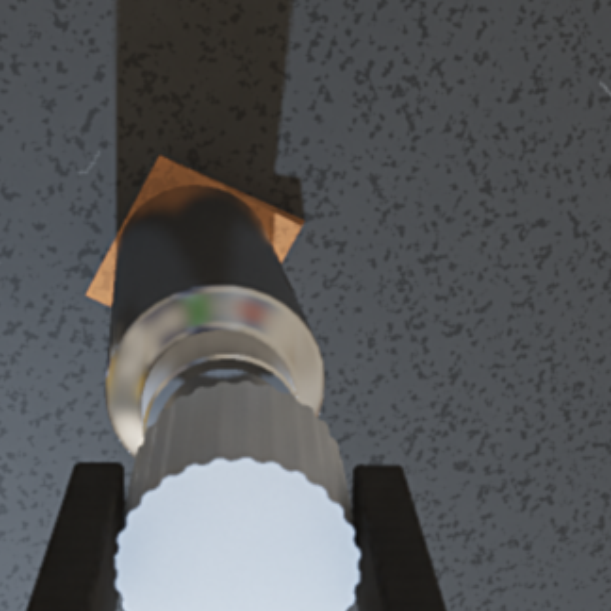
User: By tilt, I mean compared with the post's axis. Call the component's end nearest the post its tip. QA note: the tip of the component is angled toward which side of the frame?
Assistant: Right

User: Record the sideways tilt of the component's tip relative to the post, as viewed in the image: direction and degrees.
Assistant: Right, 6°

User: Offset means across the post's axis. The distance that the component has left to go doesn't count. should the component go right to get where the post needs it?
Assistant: no

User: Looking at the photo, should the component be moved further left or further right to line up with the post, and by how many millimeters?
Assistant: Further left, 1.0 mm
